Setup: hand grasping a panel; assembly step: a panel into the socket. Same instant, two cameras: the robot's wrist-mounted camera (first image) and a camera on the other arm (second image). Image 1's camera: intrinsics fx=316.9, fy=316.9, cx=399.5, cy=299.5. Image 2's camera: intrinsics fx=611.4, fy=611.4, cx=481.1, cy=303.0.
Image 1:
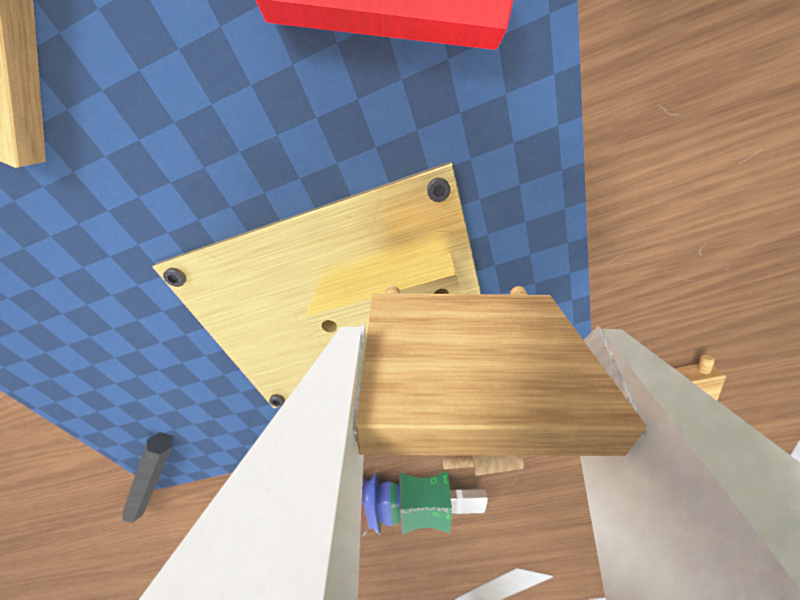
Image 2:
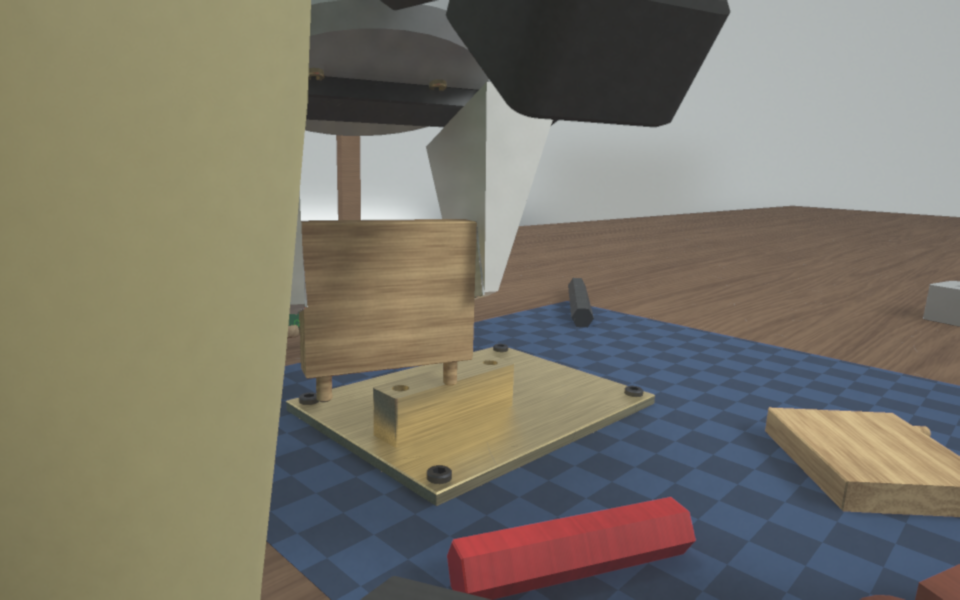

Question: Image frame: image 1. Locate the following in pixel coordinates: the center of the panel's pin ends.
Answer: x=454, y=290

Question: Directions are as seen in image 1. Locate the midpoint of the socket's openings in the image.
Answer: x=383, y=311

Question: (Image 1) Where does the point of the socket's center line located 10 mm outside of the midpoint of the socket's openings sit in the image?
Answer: x=382, y=332

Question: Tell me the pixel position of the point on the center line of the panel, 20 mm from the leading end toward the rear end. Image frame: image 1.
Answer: x=467, y=333

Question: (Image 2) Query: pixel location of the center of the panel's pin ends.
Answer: x=389, y=391

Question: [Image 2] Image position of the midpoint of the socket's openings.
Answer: x=448, y=374

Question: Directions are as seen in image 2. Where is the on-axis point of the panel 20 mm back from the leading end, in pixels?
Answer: x=389, y=324

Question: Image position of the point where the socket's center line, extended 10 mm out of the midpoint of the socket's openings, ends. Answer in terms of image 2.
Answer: x=449, y=343

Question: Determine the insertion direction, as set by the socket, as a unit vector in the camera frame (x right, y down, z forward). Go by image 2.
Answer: [-0.03, 0.97, 0.23]

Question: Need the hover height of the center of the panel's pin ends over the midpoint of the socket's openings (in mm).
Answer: 0.1

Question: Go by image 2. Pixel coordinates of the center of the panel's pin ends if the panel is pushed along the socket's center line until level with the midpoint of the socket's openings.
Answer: x=389, y=392

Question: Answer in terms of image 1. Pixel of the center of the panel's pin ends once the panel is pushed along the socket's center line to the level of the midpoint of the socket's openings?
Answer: x=454, y=290

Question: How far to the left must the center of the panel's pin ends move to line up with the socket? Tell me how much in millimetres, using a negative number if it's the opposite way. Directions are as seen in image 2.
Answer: -17.3

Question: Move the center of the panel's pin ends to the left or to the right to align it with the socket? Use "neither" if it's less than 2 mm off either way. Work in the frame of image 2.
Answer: right

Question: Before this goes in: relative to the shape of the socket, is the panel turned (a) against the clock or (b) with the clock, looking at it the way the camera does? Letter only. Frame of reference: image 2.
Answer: b

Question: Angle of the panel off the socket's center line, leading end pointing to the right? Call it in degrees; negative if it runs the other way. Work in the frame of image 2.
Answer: 0

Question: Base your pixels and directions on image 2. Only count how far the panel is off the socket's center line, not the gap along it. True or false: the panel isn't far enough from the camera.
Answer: True

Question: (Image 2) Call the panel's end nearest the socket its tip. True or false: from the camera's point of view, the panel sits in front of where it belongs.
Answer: True
